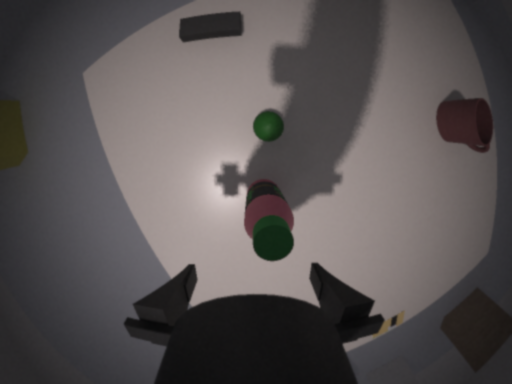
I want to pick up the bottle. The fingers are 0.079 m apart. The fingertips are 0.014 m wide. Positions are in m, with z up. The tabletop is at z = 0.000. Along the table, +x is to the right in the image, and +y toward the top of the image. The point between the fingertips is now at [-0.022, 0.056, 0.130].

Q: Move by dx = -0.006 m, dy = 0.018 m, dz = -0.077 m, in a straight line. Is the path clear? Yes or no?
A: No

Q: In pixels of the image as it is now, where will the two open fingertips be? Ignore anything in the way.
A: [207, 211] and [286, 210]

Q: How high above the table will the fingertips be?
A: 0.053 m

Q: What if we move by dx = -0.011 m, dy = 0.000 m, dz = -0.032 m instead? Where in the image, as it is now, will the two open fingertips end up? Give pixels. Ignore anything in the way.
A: [192, 249] and [287, 248]

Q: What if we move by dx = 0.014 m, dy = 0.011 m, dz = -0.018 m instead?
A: [218, 246] and [322, 243]

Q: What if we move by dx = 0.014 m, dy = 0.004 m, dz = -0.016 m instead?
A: [218, 256] and [322, 253]

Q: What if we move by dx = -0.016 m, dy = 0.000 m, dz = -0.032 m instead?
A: [186, 248] and [281, 249]
